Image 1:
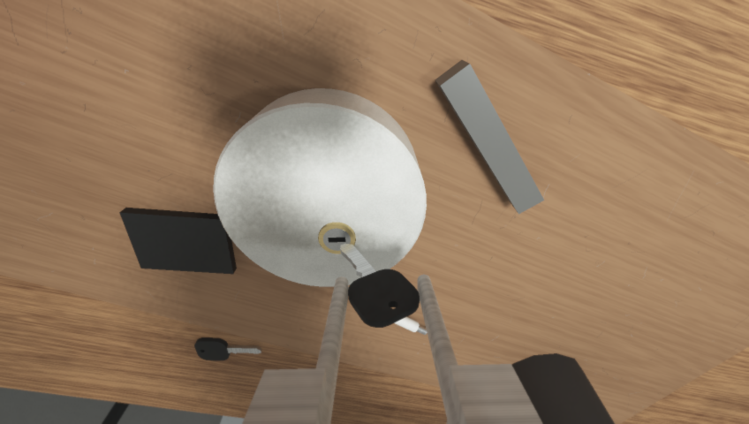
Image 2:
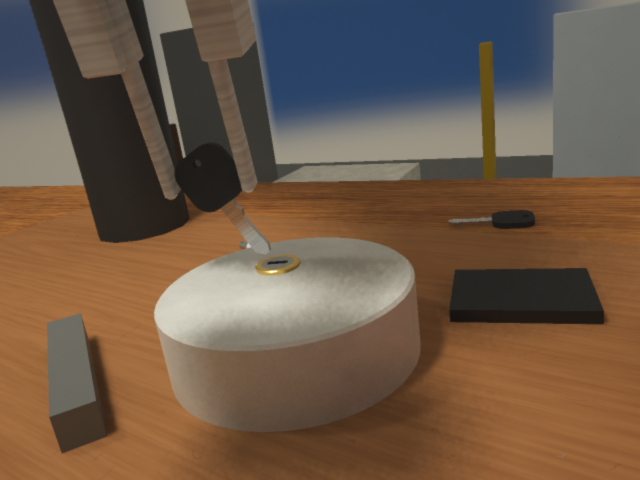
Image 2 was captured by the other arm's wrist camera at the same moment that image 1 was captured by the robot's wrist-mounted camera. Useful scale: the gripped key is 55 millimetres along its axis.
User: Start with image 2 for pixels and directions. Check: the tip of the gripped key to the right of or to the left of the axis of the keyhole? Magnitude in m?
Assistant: 0.0033 m left
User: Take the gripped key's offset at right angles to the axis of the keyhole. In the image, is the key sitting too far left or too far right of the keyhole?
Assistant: Left
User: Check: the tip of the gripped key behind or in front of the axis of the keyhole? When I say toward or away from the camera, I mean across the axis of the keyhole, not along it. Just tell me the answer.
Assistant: behind
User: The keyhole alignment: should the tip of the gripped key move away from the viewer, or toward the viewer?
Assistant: toward
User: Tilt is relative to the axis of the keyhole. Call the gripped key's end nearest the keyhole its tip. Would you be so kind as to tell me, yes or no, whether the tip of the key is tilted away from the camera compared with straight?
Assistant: No
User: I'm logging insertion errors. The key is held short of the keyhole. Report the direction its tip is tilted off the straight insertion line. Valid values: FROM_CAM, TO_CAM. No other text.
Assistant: TO_CAM
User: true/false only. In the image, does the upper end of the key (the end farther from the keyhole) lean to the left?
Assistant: true
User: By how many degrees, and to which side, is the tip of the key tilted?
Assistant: 28° to the right
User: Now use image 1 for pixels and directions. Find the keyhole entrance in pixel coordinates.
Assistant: (336, 239)
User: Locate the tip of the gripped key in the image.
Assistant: (342, 246)
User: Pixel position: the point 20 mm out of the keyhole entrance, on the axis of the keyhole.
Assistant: (333, 264)
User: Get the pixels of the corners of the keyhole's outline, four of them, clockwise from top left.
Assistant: (327, 237), (345, 236), (345, 241), (328, 242)
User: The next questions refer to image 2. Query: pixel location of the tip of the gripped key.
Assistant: (268, 251)
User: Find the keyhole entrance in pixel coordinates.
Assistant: (277, 262)
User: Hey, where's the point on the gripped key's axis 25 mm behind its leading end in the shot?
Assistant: (233, 207)
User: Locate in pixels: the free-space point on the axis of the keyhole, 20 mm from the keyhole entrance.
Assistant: (270, 220)
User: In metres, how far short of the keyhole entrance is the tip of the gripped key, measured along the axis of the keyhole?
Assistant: 0.0053 m
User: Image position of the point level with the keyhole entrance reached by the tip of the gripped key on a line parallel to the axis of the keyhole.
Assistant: (270, 262)
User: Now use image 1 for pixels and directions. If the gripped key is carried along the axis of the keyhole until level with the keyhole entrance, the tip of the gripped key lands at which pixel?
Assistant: (343, 240)
